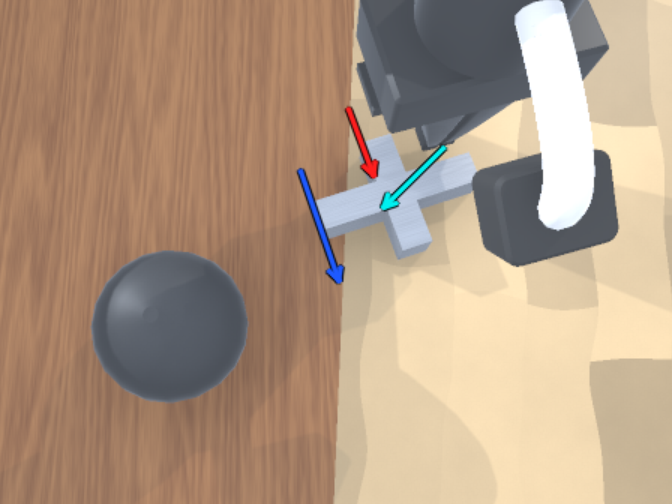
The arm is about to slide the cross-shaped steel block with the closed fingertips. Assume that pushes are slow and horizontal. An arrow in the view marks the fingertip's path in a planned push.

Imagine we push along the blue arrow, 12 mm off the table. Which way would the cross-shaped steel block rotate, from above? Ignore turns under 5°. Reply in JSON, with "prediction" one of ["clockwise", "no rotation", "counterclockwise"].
{"prediction": "counterclockwise"}
